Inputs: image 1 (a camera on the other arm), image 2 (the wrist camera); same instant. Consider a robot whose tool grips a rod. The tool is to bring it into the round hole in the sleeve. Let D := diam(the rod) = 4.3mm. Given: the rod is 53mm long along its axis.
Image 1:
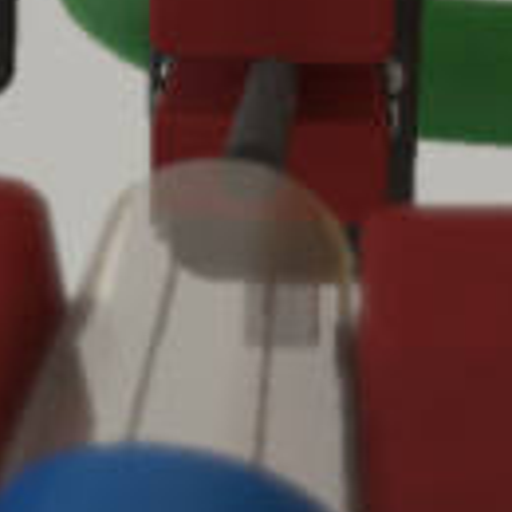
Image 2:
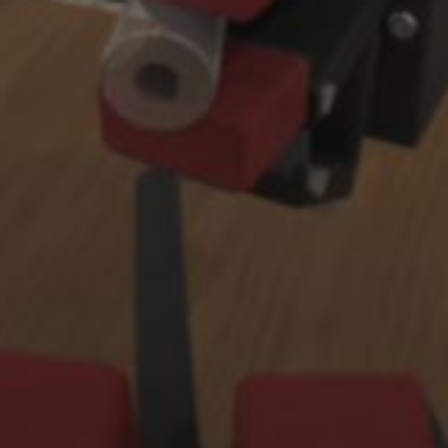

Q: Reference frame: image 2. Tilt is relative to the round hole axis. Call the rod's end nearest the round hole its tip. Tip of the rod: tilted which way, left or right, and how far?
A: 8° to the left

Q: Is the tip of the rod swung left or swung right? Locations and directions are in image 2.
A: It's swung left.

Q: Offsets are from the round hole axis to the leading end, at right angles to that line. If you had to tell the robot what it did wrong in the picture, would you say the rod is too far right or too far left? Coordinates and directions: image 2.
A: I'd say it's too far right.

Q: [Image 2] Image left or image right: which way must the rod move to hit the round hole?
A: Image left
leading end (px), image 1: [252, 173]
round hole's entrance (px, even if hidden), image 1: [225, 265]
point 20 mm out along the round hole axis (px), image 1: [248, 131]
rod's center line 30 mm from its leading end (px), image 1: [272, 84]
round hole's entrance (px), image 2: [157, 83]
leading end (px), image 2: [157, 184]
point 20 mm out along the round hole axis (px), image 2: [129, 192]
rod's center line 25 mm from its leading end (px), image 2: [165, 388]
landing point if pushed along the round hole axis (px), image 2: [177, 87]
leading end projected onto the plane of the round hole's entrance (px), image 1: [233, 301]

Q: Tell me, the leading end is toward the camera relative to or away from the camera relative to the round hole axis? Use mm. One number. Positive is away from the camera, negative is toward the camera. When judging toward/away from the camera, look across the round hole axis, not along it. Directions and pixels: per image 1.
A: 2.3

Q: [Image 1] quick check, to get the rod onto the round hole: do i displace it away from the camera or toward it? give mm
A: toward the camera, 2.3 mm
